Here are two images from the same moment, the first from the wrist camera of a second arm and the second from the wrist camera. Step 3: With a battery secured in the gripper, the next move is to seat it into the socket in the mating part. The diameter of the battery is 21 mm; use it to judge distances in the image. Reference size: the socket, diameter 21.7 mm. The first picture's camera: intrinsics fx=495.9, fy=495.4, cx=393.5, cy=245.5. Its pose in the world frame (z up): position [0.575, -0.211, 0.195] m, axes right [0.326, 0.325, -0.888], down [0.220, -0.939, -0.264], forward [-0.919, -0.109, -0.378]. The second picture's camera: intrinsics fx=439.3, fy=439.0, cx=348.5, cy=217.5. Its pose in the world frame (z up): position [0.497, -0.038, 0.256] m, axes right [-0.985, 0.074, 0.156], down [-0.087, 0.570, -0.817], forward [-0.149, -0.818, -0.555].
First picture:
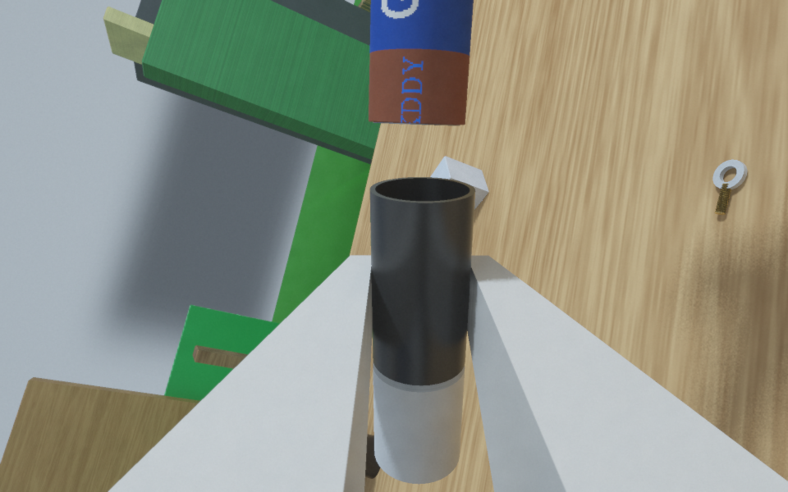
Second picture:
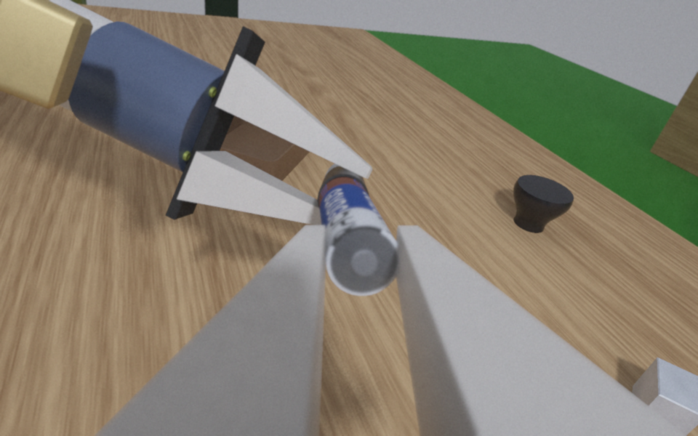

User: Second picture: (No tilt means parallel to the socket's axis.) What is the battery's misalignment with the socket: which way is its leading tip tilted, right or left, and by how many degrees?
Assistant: Left, 5 degrees
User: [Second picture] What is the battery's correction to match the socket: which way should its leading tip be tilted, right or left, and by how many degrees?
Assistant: Right, 5 degrees
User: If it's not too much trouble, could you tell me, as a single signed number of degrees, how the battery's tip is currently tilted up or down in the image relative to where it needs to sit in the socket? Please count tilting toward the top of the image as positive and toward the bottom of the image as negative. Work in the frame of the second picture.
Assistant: +5°
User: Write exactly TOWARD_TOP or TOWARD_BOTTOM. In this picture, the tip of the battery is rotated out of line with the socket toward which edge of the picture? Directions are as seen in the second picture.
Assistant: TOWARD_TOP
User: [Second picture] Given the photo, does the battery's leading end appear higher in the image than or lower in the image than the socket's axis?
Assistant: higher
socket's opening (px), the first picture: (422, 188)
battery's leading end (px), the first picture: (416, 124)
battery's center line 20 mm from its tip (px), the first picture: (420, 25)
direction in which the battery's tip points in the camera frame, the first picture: [-0.03, 0.97, 0.25]
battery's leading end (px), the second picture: (343, 201)
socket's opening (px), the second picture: (343, 199)
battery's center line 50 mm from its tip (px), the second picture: (356, 238)
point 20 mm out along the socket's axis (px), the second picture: (343, 207)
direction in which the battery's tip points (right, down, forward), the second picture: [-0.09, -0.28, 0.96]
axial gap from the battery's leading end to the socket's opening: 1.45 cm
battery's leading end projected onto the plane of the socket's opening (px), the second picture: (343, 195)
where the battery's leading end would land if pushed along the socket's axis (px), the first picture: (415, 189)
